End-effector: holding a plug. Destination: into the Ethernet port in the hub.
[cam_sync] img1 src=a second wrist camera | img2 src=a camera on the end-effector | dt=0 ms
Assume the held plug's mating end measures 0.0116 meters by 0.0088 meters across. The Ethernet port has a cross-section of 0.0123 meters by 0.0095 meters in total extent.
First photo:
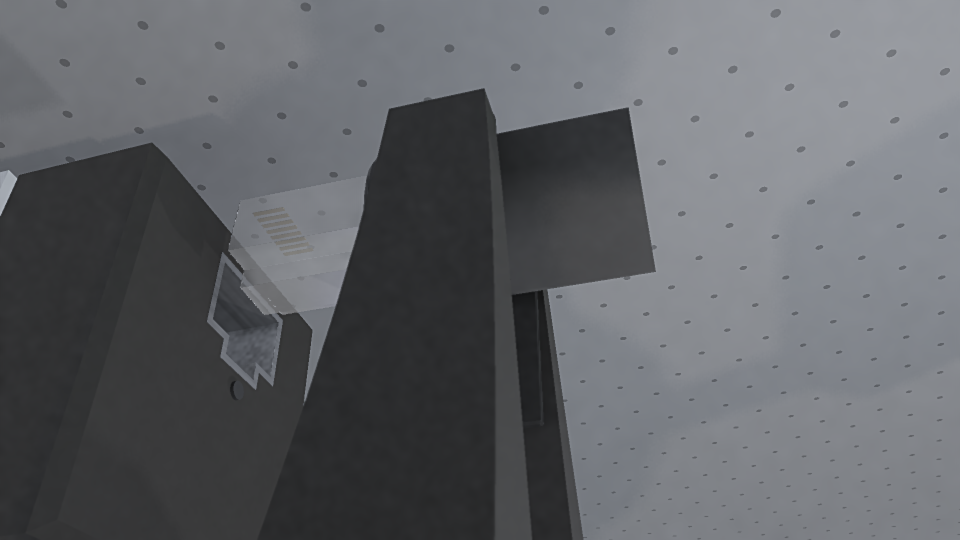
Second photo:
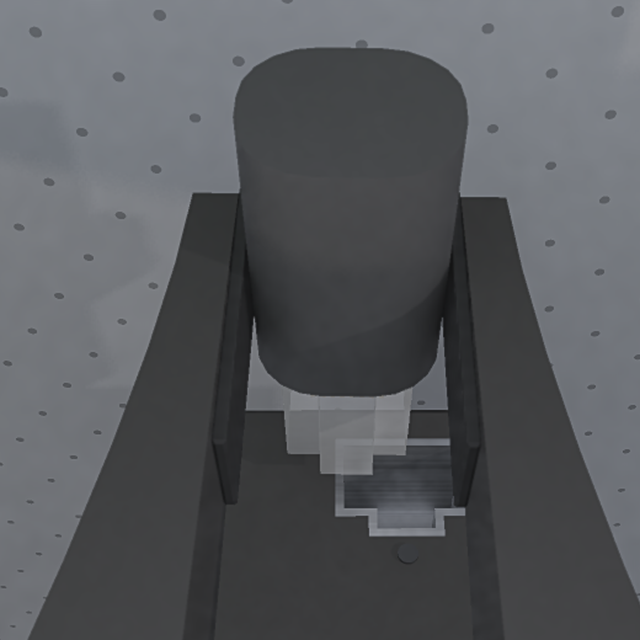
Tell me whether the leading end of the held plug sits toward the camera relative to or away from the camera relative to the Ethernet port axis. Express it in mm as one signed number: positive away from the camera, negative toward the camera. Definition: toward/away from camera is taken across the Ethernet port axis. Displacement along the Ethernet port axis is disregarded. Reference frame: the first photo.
-2.4
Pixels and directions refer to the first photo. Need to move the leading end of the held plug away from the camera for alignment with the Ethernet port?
Yes
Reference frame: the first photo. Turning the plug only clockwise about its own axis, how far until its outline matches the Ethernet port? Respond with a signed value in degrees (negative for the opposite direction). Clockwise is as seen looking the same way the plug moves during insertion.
-0.8
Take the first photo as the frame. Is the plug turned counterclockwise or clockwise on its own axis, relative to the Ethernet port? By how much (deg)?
Clockwise, 0.8 degrees
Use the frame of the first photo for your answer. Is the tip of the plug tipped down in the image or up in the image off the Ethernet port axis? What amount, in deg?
Up, 1.3 degrees
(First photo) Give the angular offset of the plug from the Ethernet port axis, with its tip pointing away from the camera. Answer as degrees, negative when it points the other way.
0.9
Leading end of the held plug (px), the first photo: (259, 259)
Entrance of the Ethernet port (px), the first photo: (248, 321)
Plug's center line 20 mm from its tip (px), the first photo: (438, 227)
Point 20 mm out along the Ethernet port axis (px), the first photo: (419, 288)
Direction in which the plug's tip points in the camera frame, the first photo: [-0.96, 0.16, 0.21]
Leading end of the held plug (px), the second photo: (346, 427)
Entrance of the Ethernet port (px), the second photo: (404, 476)
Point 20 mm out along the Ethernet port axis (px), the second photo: (415, 356)
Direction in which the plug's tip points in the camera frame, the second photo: [-0.02, 0.61, 0.79]
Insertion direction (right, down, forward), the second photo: [-0.01, 0.63, 0.77]
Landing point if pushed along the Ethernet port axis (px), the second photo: (346, 448)
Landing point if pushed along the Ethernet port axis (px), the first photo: (225, 266)
